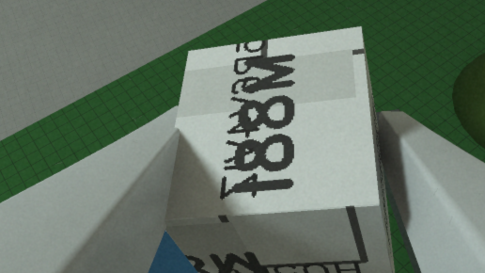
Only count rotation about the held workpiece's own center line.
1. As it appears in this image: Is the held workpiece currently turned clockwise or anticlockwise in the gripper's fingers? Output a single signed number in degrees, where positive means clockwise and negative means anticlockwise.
-13
